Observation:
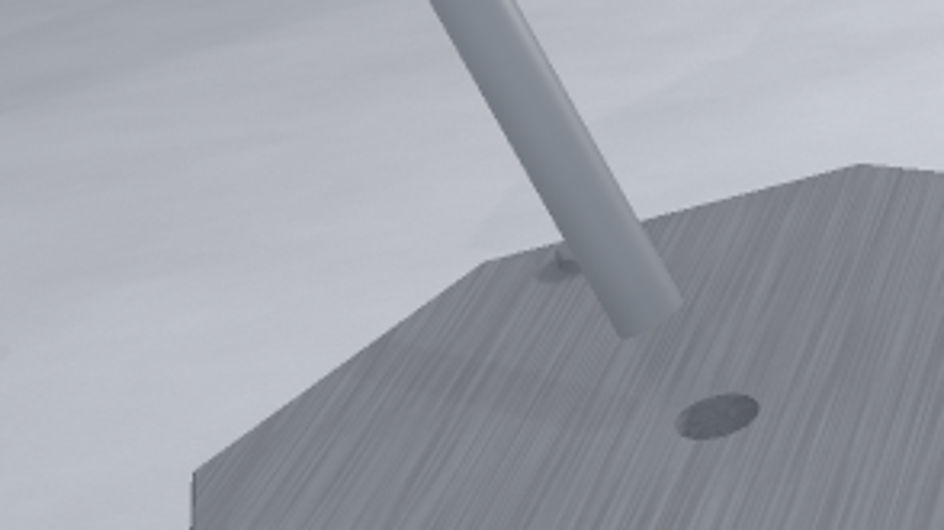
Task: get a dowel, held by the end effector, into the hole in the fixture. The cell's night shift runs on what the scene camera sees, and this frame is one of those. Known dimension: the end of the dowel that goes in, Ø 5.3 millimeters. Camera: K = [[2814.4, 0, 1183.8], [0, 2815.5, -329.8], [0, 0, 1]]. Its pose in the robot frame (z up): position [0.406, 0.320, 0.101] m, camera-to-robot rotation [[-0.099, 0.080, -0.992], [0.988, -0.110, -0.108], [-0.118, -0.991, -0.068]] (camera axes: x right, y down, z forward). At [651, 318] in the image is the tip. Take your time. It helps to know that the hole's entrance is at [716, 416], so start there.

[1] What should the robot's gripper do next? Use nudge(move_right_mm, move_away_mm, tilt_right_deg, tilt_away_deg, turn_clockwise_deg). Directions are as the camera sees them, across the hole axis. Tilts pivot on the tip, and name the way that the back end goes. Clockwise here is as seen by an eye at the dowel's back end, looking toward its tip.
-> nudge(3.3, 1.8, 17, -11, 0)

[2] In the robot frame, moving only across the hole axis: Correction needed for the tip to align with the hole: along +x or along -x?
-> -x

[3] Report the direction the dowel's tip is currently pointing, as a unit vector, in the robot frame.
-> [-0.11, 0.34, -0.94]

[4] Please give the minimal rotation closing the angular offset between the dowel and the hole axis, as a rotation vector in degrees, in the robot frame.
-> [-19, 5, 4]

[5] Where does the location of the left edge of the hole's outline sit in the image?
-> [674, 427]

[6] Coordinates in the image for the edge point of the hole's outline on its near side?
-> [721, 437]

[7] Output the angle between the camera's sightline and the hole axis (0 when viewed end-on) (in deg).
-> 62°

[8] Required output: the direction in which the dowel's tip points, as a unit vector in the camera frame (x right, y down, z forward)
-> [0.45, 0.88, 0.13]

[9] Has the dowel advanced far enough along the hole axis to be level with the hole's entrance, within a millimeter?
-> No

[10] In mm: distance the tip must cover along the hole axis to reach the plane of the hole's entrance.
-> 10.1 mm

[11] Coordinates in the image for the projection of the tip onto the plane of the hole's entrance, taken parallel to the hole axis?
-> [676, 438]

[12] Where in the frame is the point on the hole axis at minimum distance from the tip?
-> [692, 297]
